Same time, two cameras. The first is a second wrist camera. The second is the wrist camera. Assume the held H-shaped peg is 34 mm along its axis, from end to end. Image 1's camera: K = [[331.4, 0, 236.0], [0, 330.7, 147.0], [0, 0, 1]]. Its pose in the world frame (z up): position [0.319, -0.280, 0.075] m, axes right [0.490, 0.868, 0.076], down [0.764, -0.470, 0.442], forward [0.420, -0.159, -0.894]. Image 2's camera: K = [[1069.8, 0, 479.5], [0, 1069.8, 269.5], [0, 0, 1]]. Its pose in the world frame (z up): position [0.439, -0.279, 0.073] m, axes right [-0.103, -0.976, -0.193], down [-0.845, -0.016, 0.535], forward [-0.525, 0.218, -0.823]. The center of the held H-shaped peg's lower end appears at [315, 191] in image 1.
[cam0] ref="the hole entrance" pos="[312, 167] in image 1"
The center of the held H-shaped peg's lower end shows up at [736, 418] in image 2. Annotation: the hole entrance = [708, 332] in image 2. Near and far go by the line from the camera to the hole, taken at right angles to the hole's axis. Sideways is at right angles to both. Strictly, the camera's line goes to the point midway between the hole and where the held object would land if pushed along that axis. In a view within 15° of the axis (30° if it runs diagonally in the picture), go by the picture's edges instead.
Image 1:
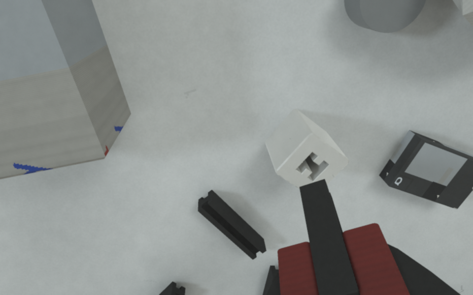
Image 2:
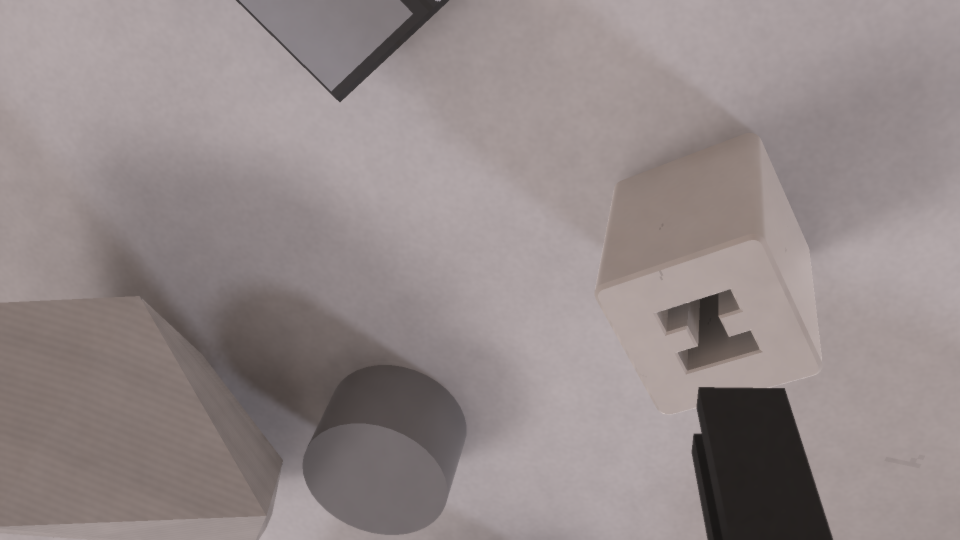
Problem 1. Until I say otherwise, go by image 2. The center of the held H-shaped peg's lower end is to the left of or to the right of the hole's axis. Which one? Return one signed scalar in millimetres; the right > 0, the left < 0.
2.6

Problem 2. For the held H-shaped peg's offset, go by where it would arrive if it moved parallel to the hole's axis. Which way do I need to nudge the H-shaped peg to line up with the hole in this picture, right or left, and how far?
Left, 2.6 mm

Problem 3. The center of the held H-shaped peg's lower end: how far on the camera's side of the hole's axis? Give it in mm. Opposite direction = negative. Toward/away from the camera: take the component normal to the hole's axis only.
-0.5

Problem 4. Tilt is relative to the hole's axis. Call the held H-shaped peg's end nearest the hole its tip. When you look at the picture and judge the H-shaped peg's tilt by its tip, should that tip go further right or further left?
The tip should go further right.

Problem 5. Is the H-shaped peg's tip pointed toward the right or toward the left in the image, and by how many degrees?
Toward the left, 9°

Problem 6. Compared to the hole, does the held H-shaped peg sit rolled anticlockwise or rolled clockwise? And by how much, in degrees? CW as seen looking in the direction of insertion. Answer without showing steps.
clockwise, 28°

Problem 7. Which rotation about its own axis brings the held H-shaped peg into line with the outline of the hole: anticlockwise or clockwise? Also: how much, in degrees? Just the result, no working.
anticlockwise, 28°

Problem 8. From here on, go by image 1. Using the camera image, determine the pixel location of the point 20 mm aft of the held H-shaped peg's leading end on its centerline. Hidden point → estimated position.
[329, 247]

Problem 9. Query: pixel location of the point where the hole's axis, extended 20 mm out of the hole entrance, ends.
[334, 206]

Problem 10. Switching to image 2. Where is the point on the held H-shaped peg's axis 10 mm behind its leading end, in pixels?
[756, 500]

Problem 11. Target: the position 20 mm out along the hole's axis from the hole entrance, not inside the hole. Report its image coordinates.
[703, 477]

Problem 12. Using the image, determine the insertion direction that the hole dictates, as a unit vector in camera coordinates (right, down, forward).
[0.19, -0.53, 0.82]

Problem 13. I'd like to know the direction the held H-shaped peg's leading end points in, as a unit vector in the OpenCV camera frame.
[0.05, -0.52, 0.85]

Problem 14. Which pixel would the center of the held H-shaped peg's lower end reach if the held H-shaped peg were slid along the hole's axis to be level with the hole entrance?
[736, 337]

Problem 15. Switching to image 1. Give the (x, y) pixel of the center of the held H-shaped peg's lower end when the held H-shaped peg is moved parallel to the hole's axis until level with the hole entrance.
[304, 170]
